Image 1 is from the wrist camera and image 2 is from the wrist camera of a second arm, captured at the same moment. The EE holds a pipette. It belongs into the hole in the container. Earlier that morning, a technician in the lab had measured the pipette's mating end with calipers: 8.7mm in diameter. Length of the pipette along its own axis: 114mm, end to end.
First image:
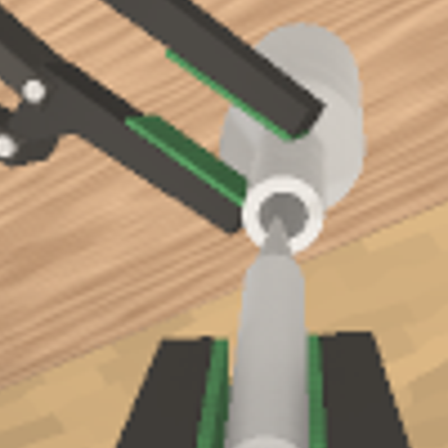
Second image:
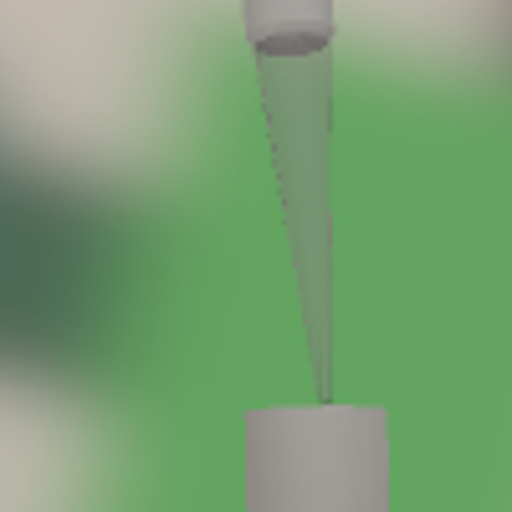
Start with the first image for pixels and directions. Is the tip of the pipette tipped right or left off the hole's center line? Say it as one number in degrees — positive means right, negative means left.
-2

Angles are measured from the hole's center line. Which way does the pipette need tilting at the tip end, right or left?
Right
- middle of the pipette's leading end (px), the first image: (276, 220)
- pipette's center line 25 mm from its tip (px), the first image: (275, 255)
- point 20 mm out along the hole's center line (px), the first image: (278, 249)
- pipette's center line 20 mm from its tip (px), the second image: (308, 224)
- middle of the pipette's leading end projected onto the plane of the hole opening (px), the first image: (277, 219)
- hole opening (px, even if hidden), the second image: (315, 411)
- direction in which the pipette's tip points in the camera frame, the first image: [-0.02, -0.32, 0.95]
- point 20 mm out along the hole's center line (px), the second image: (310, 234)

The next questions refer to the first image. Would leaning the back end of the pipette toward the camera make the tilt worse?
Yes

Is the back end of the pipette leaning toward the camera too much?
Yes
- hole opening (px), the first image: (283, 216)
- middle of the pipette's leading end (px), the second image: (325, 401)

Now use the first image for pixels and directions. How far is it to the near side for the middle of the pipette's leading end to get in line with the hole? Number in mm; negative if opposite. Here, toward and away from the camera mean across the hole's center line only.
1
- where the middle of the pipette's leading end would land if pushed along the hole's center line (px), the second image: (326, 410)

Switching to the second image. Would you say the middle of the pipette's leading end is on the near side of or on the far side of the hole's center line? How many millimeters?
1 mm to the near side
